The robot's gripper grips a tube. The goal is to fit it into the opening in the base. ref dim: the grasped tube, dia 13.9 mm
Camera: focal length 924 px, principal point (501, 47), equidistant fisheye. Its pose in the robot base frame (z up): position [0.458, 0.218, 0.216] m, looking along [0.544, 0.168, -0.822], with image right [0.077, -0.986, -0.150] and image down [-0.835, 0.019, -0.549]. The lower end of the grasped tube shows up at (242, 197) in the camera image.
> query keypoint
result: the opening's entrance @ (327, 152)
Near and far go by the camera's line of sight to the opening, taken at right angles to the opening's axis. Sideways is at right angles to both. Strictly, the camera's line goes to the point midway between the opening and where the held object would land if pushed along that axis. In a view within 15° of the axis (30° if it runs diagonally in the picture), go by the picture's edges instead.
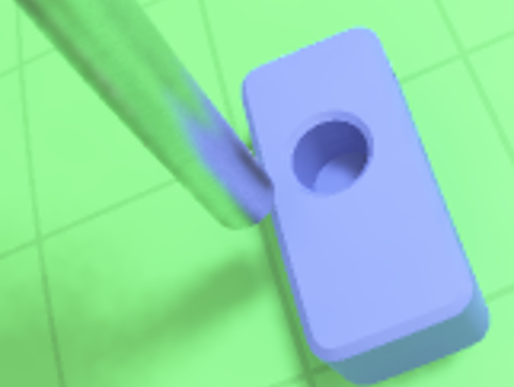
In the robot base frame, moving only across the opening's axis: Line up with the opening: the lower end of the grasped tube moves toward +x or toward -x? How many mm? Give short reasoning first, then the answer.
Move to the right ≈ 19.2 mm, along [0.71, -0.71, 0.00]
Move further from the camera ≈ -0.1 mm, along [0.71, 0.71, 0.00]
x: 19.2 × 0.71 + -0.1 × 0.71 = 13.6 mm
Answer: +x, 13.6 mm

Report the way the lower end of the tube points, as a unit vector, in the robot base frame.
[0.00, 0.02, -1.00]

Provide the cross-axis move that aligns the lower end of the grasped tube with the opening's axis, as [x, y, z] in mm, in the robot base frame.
[13.5, -13.7, 0.0]

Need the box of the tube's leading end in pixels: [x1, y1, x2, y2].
[210, 165, 274, 229]

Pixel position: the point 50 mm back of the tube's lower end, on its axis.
(126, 61)

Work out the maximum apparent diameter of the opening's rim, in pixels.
81 px

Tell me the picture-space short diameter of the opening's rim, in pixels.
68 px

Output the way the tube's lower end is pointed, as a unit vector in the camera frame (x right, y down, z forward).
[0.13, 0.55, 0.83]

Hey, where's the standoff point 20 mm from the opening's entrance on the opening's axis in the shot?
(294, 103)

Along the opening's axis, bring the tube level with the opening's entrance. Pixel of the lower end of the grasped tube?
(254, 210)

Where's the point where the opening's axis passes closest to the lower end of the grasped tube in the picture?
(317, 137)

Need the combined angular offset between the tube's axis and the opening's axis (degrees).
1°
